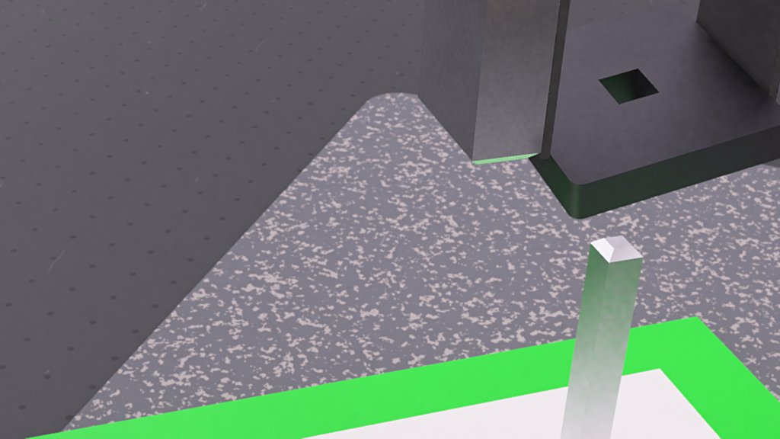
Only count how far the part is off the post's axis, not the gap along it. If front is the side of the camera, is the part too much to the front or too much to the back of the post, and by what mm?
Too much to the front, 1 mm.
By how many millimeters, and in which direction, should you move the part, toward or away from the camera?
1 mm away from the camera
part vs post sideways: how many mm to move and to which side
2 mm, right
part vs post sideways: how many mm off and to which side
2 mm, left
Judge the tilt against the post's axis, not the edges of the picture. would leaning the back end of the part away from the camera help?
yes
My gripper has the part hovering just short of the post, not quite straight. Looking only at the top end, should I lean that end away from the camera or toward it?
Away from the camera.
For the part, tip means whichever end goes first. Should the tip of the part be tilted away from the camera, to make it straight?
No
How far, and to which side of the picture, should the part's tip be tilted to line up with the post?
4° to the left
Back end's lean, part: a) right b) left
b
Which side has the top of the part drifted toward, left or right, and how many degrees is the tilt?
Left, 4°
